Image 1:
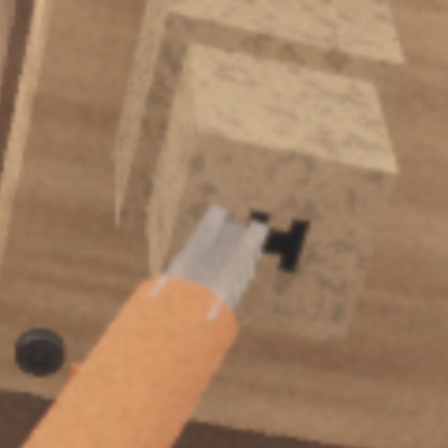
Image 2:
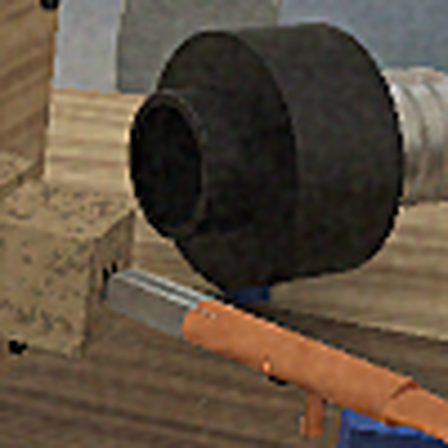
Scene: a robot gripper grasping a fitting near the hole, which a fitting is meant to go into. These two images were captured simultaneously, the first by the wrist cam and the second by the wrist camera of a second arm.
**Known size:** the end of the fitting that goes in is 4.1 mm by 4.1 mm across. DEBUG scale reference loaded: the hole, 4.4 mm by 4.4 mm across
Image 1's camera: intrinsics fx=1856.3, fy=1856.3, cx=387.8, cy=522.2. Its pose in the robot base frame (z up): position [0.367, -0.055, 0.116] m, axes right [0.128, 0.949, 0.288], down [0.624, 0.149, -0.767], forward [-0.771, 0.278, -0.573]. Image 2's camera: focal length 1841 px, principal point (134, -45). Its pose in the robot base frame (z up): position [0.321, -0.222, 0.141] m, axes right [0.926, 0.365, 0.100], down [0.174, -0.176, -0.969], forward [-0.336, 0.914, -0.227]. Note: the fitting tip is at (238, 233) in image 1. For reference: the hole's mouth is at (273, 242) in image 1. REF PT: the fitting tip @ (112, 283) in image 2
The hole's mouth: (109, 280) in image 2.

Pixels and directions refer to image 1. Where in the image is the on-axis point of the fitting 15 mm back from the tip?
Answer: (178, 325)

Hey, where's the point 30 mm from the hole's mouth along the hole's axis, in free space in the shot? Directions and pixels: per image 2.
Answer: (351, 341)

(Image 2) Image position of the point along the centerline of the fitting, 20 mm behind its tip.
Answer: (247, 339)

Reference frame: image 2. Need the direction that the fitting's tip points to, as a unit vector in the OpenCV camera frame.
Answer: [-0.75, -0.20, 0.63]

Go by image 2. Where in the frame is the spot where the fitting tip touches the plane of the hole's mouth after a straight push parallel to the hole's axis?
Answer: (100, 280)

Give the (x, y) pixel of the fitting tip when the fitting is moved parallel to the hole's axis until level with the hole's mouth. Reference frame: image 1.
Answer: (236, 221)

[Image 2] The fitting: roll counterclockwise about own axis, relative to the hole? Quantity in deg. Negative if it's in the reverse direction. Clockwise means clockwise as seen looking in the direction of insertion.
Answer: -2

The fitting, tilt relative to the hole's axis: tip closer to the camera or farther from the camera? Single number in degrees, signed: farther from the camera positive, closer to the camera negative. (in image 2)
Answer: 18

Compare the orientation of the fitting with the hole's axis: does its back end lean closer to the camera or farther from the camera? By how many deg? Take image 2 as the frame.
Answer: 18° closer

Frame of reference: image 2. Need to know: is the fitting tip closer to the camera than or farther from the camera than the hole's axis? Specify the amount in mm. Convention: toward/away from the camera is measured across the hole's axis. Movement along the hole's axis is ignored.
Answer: 3.1 mm closer

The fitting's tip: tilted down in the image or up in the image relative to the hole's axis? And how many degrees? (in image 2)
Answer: 7° up

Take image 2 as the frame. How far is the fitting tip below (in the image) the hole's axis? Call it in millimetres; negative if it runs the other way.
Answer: 0.3

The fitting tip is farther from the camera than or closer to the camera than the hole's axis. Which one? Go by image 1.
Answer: Closer

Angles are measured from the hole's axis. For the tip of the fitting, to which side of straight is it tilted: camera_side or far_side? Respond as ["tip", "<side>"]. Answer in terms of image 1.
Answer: ["tip", "far_side"]

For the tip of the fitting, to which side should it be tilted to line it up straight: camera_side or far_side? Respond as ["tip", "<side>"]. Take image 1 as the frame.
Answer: ["tip", "camera_side"]

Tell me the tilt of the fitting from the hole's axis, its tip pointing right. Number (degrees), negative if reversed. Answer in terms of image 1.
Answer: 17

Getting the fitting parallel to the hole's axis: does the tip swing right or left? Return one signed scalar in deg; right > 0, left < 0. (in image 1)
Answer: -17
